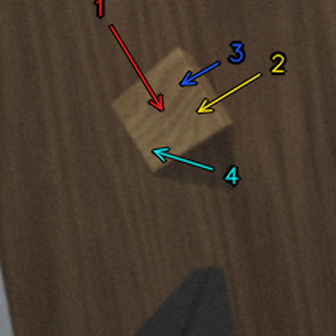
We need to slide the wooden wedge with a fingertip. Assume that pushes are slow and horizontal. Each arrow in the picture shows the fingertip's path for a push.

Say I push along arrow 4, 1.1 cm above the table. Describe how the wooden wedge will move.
It slides, and turns clockwise by about 20° (seen from above).
